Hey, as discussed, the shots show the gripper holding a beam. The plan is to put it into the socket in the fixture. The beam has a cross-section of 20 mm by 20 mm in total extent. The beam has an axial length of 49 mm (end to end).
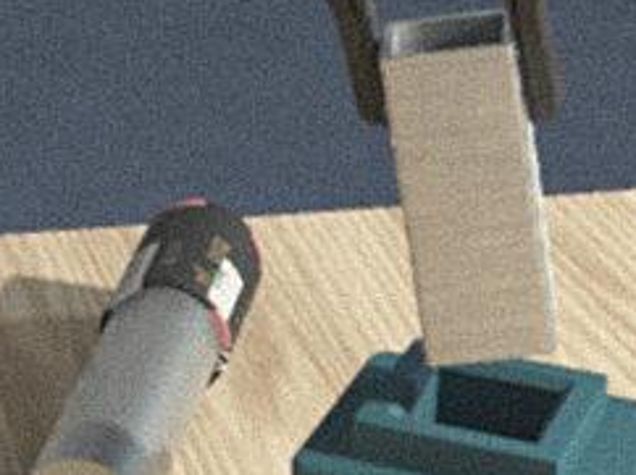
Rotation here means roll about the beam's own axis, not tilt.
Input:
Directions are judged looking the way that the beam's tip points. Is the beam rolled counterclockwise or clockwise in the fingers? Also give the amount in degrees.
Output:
15° counterclockwise
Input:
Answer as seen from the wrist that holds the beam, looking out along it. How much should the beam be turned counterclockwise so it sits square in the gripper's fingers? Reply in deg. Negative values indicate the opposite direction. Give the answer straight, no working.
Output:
-15
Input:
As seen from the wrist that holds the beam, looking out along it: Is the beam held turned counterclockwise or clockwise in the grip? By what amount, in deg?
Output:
15° counterclockwise
